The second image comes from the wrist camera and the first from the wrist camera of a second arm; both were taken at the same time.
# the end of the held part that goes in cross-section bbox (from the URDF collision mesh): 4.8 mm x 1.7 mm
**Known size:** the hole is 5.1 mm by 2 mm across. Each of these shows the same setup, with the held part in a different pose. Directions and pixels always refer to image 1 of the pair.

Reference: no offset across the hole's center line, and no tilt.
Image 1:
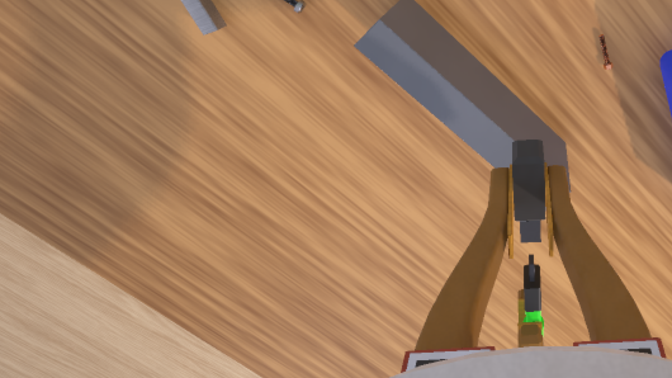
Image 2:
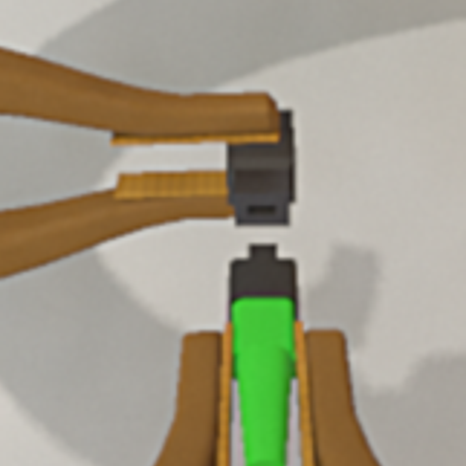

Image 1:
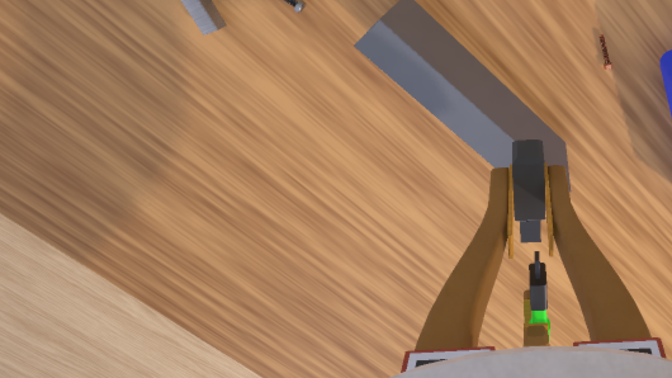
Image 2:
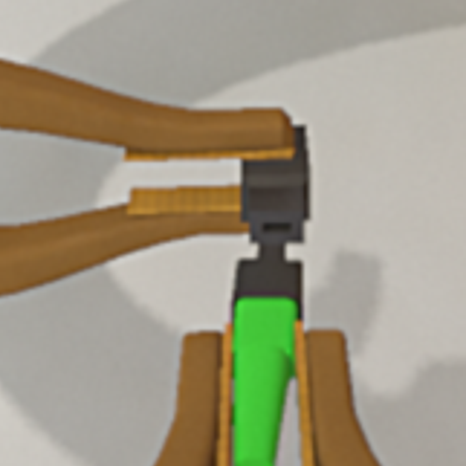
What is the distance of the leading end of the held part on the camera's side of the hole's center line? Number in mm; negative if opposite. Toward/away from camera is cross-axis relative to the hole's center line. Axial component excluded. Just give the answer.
+1
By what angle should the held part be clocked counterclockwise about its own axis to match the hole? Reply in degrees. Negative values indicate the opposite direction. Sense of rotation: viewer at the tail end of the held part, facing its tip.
0
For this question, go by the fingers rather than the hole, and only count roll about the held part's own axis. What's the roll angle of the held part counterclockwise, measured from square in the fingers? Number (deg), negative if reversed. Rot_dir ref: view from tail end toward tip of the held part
0
